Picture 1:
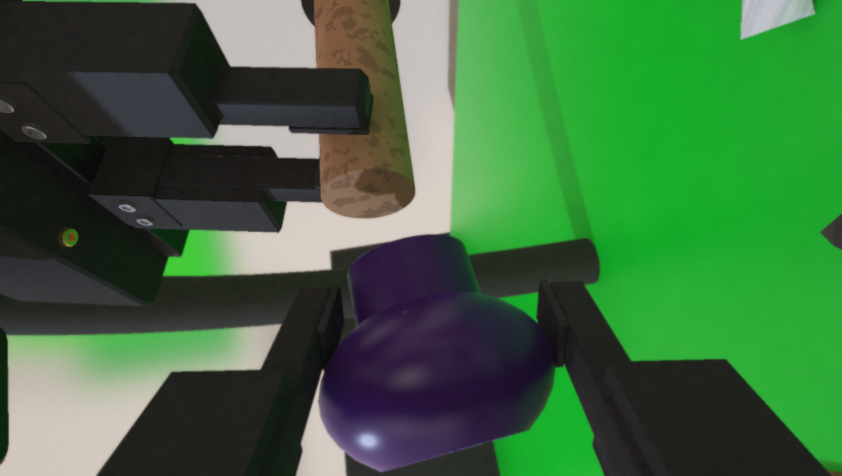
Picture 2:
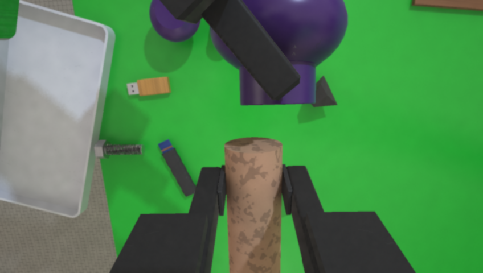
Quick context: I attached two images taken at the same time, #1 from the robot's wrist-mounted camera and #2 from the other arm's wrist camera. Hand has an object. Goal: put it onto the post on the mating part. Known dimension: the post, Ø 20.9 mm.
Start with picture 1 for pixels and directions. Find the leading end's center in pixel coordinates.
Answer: (407, 263)
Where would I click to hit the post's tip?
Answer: (369, 196)
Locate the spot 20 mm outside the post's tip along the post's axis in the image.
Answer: (376, 280)
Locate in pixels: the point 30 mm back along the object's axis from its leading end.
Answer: (441, 397)
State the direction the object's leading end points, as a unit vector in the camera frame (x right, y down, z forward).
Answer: [-0.25, -0.87, 0.43]
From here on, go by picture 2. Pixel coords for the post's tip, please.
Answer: (253, 144)
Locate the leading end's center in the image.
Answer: (277, 104)
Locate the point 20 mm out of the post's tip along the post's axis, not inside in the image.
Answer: (252, 88)
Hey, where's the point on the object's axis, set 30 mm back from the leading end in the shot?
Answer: (276, 19)
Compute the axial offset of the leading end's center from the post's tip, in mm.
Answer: 13.4 mm
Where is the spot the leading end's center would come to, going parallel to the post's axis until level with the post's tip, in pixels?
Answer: (276, 139)
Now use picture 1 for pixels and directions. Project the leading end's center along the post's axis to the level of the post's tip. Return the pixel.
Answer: (400, 212)
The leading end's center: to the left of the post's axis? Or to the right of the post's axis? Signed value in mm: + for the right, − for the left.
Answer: 6.9
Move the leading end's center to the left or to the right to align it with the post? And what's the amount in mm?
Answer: Left, 6.9 mm
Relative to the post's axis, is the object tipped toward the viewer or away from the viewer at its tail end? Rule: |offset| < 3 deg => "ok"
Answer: ok
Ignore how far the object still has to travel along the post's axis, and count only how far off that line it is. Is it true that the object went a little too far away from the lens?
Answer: Yes
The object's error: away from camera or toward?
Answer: Away from the camera.
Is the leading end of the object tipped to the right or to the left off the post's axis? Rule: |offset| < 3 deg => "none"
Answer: Left
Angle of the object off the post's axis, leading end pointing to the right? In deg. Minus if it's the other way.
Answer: -7
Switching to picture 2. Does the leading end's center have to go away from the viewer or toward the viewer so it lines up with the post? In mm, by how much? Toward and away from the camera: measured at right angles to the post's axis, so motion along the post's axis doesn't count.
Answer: Toward, 7.1 mm
